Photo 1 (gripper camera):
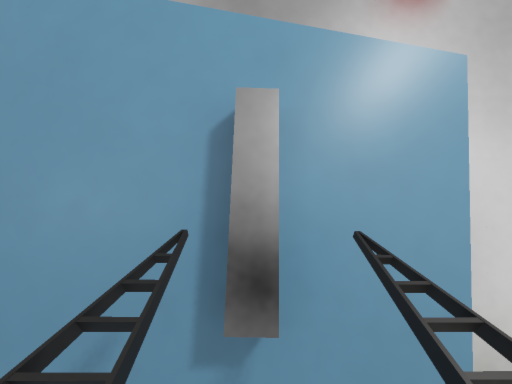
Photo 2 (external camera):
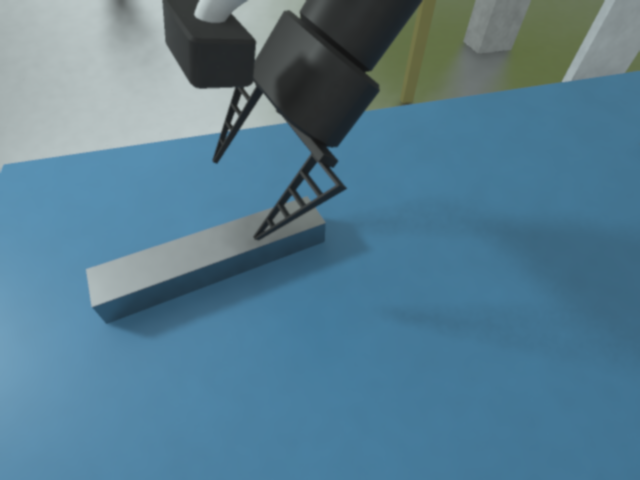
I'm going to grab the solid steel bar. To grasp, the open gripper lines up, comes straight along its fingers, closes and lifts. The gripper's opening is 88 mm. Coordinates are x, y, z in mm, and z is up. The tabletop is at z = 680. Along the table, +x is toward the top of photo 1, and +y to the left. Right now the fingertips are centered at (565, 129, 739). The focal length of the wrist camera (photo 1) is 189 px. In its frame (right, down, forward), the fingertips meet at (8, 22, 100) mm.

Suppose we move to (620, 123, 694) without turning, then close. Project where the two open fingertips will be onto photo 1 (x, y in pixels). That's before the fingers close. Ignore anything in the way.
(217, 162) and (324, 163)

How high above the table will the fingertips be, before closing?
14 mm

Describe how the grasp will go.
It swings in the fingers, since they grip too far from its center of mass.
